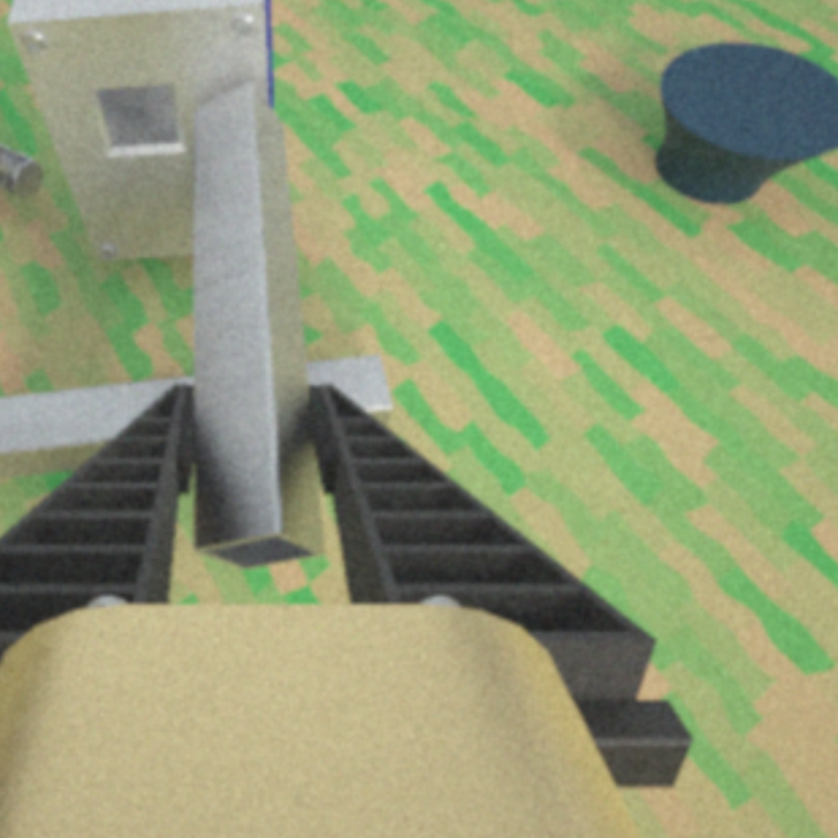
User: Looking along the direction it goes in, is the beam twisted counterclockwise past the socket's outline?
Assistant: Yes.

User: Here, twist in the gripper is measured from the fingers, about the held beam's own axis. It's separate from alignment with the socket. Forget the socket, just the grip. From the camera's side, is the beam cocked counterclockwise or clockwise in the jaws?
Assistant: counterclockwise

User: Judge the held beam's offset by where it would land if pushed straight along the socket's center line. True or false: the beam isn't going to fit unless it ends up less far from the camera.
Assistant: False

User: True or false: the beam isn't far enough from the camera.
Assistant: True

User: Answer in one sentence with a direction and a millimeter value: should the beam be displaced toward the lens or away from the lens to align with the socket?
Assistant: It should be displaced 5 mm away from the lens.

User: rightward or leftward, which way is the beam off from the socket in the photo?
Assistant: rightward
